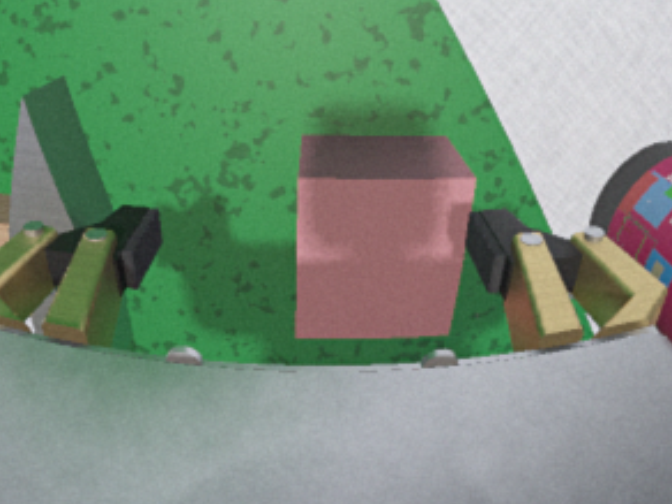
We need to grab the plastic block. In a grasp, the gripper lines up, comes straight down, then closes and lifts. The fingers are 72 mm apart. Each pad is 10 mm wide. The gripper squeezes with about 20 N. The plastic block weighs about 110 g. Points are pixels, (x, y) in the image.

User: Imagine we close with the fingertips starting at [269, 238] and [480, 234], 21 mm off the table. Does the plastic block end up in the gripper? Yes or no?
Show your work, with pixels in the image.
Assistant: Way in: clear.
The fingers overlap it by 16 mm from their tips.
Width at the pads: 51 mm
Once gripped, the pads press on it head-on.
Weight: about 110 g
Center of mass: [375, 236], 1 mm horizontally from the middle of where it's gripped
The pads can hold that.
Answer: Yes
